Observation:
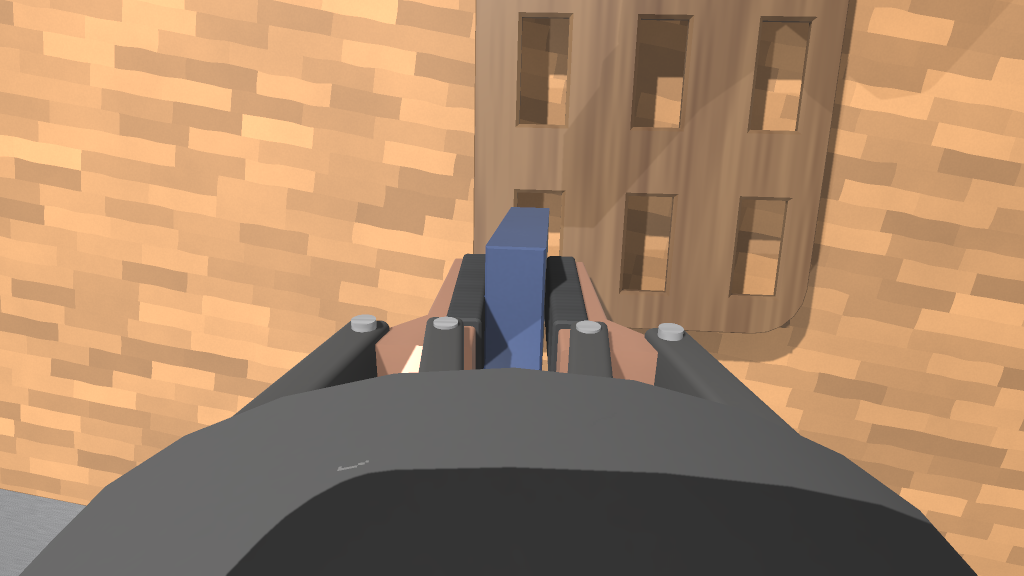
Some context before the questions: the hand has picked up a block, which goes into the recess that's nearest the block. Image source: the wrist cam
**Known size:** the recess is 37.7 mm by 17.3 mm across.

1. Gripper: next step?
Shift the block 1.9 mm right. Then push it straight in.

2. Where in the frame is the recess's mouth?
(537, 241)

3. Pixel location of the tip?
(528, 257)

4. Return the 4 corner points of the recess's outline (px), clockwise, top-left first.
(517, 192), (561, 194), (557, 288), (514, 287)

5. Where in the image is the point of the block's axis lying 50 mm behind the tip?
(520, 292)

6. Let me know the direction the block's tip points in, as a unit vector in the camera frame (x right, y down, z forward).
[0.06, -0.24, 0.97]

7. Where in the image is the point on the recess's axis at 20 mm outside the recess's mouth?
(536, 250)

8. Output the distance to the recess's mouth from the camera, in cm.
24.9 cm

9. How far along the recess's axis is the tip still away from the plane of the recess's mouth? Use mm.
Can't tell exactly when looking along the axis: about 29 to 55 mm. A side view would settle it.

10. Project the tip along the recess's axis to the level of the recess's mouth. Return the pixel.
(533, 238)
